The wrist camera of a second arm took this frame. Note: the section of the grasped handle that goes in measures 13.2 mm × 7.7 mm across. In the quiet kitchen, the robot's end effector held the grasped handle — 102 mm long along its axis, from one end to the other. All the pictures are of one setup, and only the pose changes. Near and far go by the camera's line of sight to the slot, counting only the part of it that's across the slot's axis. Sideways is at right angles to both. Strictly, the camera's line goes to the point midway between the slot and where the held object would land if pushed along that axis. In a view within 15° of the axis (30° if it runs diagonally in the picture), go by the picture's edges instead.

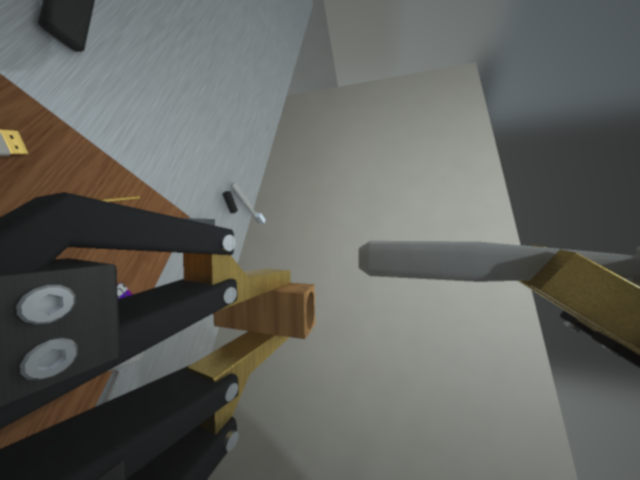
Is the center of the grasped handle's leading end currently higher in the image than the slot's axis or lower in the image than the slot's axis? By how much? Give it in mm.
21 mm higher

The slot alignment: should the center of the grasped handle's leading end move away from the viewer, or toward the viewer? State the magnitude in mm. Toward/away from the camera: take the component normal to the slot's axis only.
7 mm away

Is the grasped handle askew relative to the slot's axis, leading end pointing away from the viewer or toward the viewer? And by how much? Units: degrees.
0°

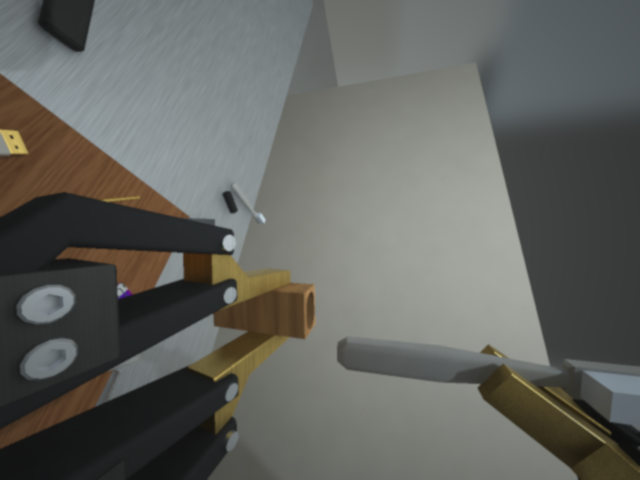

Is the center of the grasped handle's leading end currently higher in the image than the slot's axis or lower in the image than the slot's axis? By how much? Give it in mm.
14 mm lower

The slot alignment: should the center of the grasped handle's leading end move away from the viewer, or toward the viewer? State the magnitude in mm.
10 mm toward

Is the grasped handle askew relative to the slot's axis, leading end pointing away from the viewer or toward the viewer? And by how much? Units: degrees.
3° toward

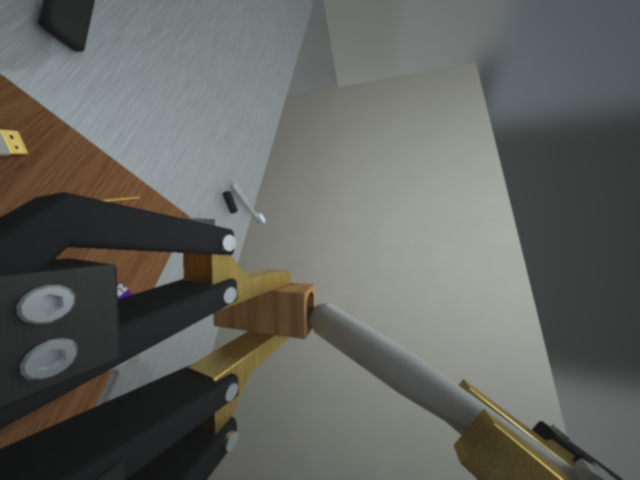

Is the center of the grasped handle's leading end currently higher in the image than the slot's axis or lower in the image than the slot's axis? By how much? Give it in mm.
1 mm lower

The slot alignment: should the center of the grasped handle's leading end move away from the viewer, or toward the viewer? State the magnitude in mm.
0 mm

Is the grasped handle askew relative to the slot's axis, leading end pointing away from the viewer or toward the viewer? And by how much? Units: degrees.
9° away
